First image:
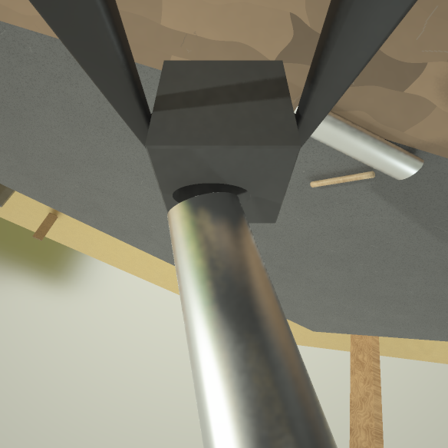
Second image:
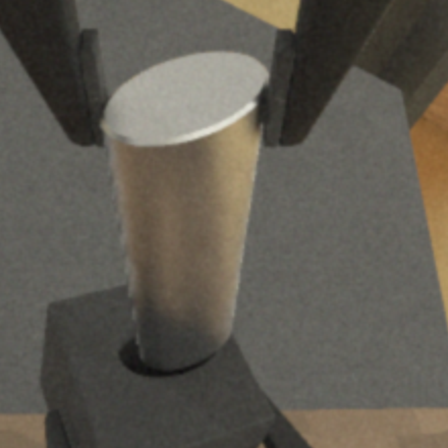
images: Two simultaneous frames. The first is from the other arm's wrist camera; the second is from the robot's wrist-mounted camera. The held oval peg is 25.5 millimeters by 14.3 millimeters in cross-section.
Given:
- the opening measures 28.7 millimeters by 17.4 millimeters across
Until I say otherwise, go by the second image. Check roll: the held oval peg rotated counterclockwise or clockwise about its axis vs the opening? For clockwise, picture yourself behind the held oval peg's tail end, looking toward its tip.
counterclockwise
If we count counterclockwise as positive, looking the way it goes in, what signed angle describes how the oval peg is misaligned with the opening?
2°
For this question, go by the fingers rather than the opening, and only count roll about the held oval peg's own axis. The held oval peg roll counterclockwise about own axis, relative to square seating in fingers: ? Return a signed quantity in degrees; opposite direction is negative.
25
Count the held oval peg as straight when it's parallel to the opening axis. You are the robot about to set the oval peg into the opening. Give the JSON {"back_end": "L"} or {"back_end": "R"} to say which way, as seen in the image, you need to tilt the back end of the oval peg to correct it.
{"back_end": "R"}
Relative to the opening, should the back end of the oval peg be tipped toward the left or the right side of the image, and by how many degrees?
Toward the right side, 7 degrees
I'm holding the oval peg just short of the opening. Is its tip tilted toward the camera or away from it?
Away from the camera.
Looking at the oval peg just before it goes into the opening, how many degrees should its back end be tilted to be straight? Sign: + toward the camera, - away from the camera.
-16°
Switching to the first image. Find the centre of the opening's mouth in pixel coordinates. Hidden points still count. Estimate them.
[211, 196]
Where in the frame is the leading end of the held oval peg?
[203, 206]
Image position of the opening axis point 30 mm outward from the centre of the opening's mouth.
[209, 281]
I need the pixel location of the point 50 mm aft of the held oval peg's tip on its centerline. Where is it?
[249, 374]
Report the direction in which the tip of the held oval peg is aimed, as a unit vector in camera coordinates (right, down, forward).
[-0.26, -0.69, 0.68]
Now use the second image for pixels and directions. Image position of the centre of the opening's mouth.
[170, 345]
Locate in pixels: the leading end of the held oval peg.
[186, 338]
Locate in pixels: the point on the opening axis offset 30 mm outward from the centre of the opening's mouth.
[192, 278]
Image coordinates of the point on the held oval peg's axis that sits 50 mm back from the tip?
[186, 255]
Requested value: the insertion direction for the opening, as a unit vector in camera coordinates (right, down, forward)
[-0.19, 0.69, 0.70]
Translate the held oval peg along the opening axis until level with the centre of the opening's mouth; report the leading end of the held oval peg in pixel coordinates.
[182, 349]
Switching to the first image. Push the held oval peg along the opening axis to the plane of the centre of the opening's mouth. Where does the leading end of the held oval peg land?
[204, 193]
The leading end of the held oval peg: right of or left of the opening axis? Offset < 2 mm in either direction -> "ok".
left
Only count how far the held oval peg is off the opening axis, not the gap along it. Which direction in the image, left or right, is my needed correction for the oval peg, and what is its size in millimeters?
Right, 2.8 mm
